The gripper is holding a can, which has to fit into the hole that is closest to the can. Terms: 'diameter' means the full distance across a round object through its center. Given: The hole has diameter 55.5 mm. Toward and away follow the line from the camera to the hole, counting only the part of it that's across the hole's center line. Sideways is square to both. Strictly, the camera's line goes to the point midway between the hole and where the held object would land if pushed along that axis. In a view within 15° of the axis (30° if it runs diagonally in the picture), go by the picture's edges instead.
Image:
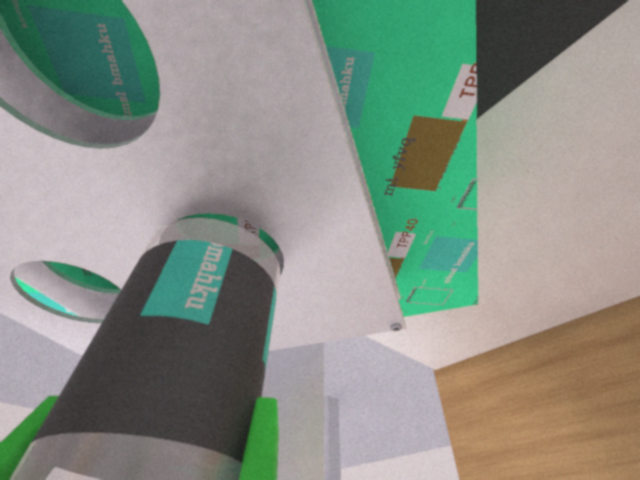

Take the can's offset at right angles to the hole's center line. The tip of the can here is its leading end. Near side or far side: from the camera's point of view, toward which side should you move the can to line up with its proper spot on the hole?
Far side

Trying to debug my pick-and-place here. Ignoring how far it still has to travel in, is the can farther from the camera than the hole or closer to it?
Closer

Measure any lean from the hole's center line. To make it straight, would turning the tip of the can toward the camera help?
Yes

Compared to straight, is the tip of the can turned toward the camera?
No

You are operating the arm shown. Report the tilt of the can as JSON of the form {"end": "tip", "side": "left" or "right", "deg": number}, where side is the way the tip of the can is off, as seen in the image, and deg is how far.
{"end": "tip", "side": "right", "deg": 2}

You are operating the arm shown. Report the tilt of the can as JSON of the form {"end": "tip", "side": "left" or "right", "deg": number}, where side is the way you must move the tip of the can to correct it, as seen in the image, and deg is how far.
{"end": "tip", "side": "left", "deg": 2}

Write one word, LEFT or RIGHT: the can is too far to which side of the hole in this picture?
LEFT

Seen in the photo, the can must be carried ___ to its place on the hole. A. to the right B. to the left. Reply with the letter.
A

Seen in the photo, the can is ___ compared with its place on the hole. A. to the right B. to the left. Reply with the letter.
B
